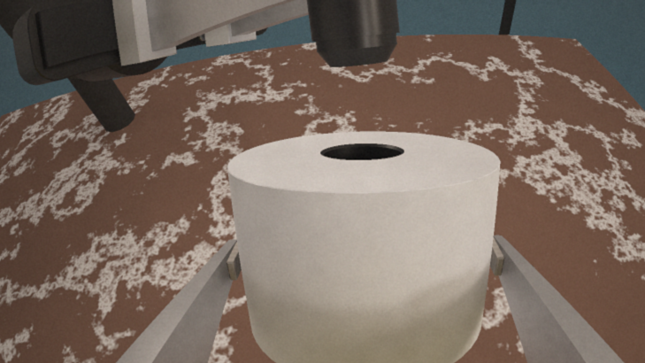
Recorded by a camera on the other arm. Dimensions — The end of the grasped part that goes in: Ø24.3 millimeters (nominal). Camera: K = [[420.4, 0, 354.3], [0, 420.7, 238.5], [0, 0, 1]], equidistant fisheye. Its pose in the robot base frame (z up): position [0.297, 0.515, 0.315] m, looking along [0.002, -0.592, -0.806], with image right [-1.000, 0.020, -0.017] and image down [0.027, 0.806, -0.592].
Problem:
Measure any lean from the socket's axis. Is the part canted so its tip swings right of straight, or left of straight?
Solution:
Right
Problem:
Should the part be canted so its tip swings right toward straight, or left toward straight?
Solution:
Left
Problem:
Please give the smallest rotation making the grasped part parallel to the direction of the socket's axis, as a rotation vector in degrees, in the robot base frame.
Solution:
[4, -4, -2]
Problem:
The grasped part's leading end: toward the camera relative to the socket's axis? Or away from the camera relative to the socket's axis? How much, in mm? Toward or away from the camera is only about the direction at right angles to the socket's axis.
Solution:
Away, 2 mm
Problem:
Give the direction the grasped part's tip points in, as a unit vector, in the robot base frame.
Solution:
[-0.08, 0.44, -0.89]
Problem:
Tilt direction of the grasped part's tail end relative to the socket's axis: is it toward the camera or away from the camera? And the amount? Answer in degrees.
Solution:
Toward, 4 degrees
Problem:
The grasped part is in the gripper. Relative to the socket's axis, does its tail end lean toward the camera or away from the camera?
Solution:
Toward
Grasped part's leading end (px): (358, 63)
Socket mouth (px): (362, 151)
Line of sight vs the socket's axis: 78 degrees
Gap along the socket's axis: 27 mm
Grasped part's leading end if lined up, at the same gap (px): (360, 63)
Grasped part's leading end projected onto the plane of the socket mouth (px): (360, 149)
